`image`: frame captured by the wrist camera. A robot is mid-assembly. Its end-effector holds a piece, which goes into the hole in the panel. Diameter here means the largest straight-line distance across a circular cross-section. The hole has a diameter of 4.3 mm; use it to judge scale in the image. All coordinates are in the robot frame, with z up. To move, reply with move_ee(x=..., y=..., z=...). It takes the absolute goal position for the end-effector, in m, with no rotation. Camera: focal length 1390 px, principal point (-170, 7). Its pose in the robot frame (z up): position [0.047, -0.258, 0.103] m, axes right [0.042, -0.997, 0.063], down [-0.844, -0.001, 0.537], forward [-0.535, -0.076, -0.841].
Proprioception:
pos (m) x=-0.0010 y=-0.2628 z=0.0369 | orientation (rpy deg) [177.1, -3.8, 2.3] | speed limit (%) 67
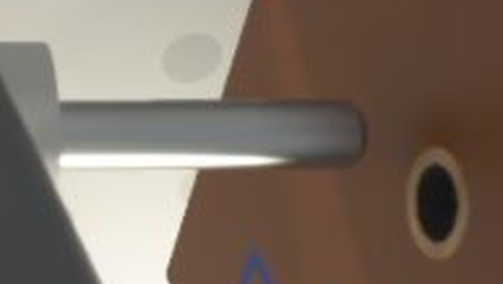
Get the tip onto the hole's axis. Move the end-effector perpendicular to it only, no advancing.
move_ee(x=-0.0011, y=-0.2628, z=0.0427)
